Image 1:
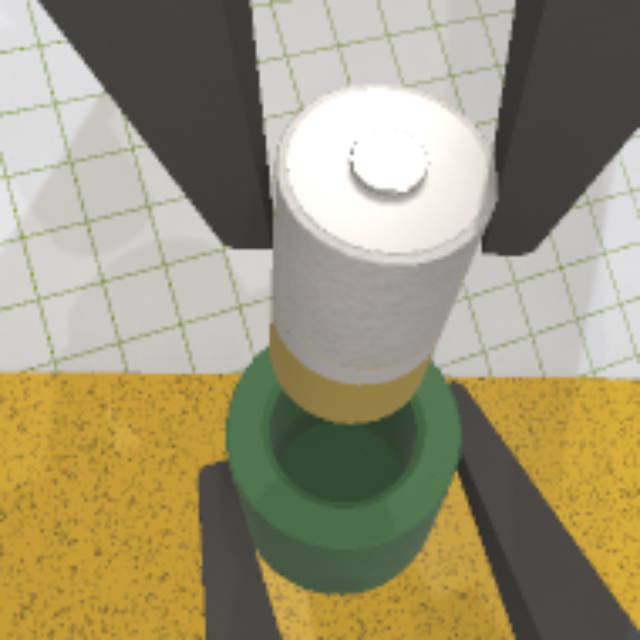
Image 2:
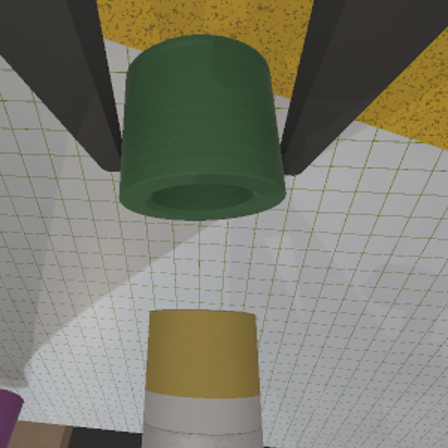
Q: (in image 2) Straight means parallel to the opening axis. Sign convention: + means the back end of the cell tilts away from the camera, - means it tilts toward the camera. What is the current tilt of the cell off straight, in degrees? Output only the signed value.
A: -3
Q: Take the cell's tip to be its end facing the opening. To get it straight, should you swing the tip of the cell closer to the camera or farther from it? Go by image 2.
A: closer
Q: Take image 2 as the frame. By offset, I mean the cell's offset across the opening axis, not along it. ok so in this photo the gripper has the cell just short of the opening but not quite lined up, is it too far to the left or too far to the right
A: too far to the left
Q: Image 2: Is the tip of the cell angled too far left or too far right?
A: Too far right
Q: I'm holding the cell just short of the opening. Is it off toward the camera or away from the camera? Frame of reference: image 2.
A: It's off away from the camera.
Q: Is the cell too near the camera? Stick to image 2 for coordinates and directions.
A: No
